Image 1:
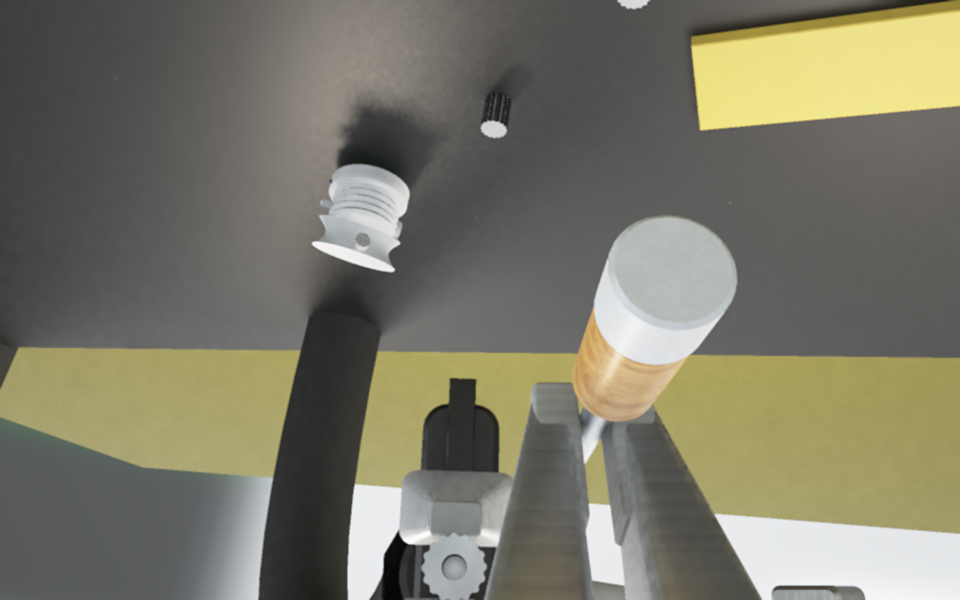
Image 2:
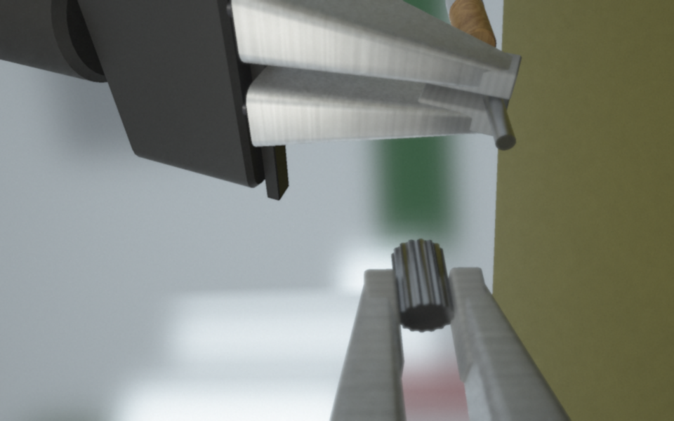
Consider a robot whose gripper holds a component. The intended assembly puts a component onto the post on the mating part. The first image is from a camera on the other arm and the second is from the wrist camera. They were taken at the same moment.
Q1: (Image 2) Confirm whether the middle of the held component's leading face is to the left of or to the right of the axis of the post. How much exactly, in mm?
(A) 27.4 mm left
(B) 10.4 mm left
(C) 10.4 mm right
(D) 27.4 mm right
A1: A

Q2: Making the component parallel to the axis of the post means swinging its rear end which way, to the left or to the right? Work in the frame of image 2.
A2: left

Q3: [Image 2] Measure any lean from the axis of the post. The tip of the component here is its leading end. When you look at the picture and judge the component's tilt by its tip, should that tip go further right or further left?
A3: The tip should go further right.

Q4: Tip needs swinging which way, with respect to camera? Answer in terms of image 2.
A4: Away from the camera.

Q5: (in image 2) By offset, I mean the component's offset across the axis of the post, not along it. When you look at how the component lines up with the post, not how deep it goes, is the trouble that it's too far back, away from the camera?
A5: Yes

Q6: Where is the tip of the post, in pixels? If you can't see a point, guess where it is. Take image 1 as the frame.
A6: (576, 453)

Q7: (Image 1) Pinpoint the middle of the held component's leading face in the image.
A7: (454, 567)

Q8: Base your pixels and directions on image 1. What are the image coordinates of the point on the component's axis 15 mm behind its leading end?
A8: (454, 568)

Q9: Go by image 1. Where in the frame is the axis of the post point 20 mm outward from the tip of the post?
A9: (566, 471)

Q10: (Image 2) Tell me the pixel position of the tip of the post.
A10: (505, 142)

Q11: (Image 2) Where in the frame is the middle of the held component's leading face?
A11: (417, 255)

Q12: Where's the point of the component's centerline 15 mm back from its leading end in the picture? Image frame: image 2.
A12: (423, 302)

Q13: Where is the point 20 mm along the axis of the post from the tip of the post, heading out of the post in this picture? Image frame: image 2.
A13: (522, 197)

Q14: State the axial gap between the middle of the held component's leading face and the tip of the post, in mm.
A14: 17.2 mm

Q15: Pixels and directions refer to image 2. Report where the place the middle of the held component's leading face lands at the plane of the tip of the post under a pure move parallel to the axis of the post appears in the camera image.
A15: (413, 209)

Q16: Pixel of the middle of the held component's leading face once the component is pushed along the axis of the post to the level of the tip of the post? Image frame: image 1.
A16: (450, 560)

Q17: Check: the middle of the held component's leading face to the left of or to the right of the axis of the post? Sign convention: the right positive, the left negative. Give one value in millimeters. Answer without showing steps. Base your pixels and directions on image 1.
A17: -25.5
